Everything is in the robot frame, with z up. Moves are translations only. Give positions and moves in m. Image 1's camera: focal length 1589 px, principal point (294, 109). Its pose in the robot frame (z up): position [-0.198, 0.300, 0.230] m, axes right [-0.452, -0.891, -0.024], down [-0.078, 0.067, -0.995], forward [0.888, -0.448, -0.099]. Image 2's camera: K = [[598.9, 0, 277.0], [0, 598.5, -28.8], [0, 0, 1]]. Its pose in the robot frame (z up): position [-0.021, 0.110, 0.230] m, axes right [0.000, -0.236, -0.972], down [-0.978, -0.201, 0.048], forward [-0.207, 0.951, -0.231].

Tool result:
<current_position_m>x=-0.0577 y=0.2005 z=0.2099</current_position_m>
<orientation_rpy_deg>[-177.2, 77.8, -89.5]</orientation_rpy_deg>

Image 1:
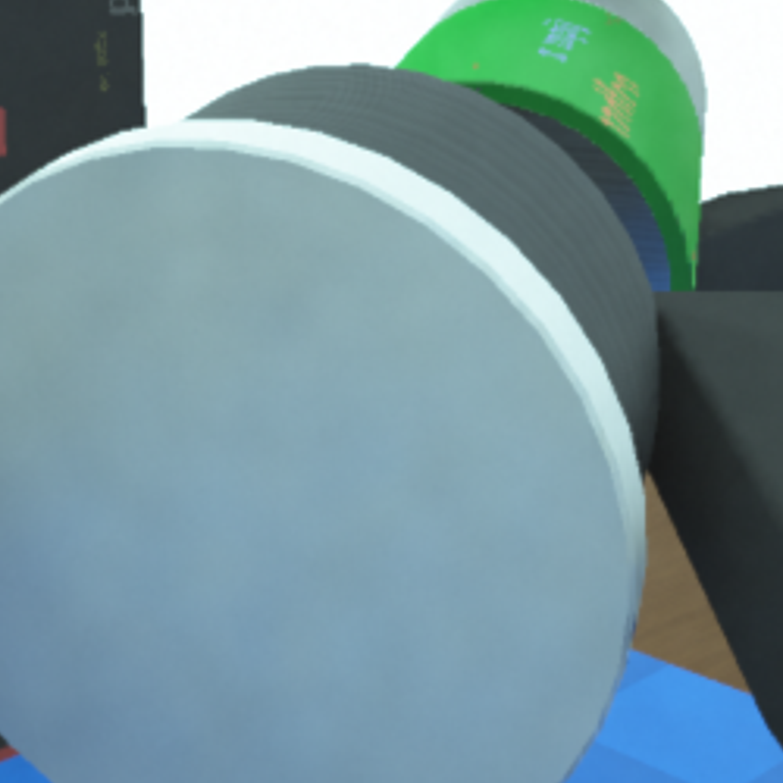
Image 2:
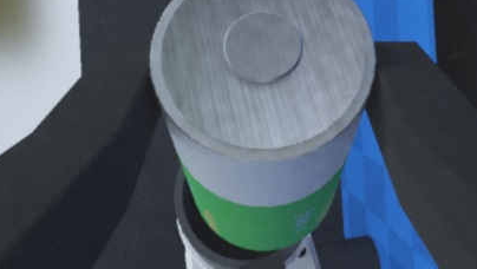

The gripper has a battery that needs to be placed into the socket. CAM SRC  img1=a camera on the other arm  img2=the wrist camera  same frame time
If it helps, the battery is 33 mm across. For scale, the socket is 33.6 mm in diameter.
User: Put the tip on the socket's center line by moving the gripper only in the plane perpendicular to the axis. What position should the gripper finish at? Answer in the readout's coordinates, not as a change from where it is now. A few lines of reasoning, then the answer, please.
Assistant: Now at x=-0.0577 y=0.2005 z=0.2099
Move by x=0.0008 y=0.0015 z=0.0041
x: -0.0577 + 0.0008 = -0.0569
y: 0.2005 + 0.0015 = 0.2020
z: 0.2099 + 0.0041 = 0.2140
Answer: x=-0.0569 y=0.2020 z=0.2140
